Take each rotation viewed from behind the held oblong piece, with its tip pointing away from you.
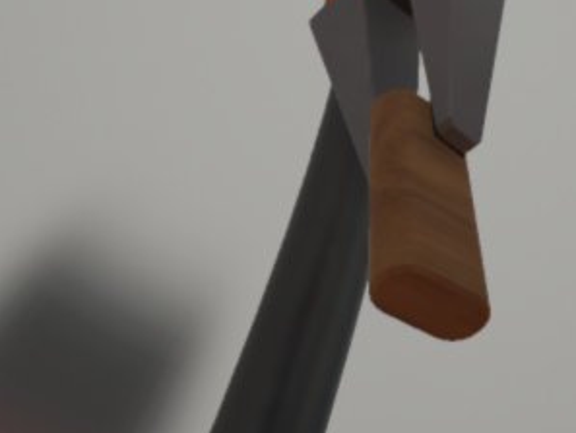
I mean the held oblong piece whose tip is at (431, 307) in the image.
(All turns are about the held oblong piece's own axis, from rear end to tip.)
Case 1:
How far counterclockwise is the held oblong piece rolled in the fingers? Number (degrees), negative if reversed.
-7
